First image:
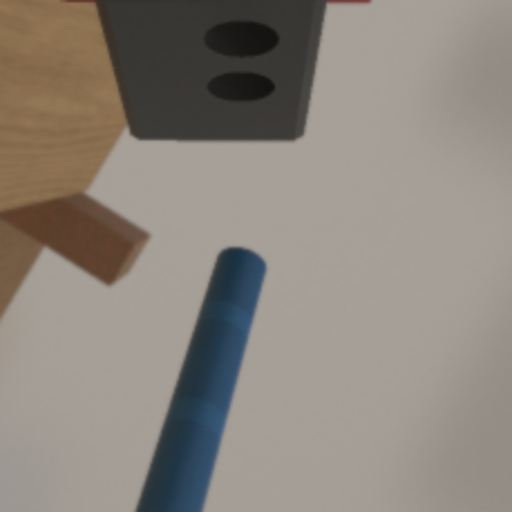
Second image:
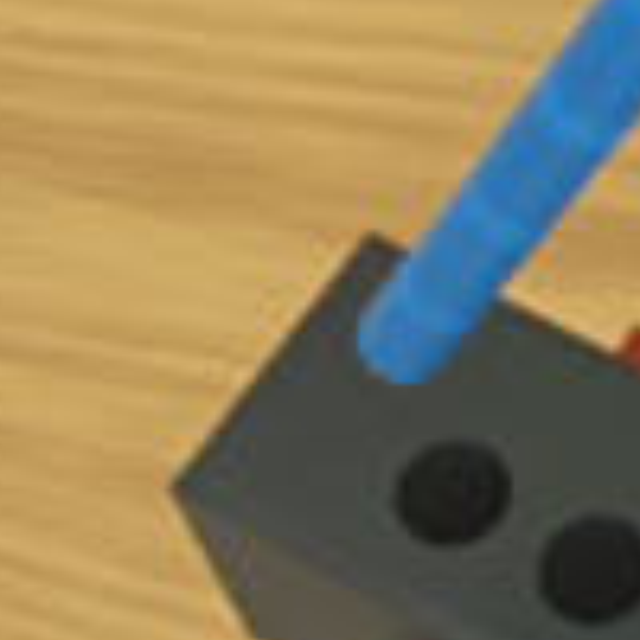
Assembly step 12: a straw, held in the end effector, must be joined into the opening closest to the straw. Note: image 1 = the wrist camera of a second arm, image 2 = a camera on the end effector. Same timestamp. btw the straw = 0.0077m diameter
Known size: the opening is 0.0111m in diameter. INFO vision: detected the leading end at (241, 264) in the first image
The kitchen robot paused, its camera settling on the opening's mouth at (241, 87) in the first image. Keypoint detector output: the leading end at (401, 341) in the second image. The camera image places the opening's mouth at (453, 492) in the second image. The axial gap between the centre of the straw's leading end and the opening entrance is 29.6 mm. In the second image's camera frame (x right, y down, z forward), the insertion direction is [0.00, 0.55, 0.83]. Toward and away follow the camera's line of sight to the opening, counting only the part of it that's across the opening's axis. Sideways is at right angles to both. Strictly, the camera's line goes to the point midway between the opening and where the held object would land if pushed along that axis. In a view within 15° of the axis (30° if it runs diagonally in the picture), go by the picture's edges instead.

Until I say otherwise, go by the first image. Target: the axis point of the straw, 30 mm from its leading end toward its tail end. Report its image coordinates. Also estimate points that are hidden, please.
(188, 445)

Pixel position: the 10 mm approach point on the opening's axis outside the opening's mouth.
(240, 143)

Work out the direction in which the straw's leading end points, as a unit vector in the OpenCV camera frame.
[0.22, -0.62, 0.75]

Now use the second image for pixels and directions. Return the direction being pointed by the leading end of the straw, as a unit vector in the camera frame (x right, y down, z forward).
[-0.47, 0.48, 0.74]

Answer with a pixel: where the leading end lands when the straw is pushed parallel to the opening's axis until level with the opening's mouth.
(453, 495)

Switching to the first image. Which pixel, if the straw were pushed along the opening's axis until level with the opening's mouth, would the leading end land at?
(242, 86)

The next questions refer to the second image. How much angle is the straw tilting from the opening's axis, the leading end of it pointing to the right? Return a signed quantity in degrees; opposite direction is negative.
-25.6

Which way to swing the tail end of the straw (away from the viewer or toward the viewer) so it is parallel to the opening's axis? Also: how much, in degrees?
Away, 11.9 deg

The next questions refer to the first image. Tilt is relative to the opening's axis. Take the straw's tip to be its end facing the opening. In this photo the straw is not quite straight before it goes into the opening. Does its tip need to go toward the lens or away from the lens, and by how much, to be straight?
Toward the lens, 25.3°

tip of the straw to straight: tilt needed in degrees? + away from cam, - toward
-25.3°
